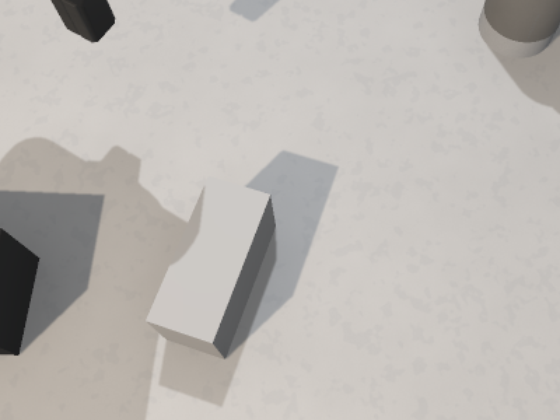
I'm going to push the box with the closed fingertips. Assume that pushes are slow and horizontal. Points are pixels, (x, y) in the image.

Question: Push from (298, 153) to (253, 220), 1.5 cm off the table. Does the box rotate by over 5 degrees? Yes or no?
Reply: No
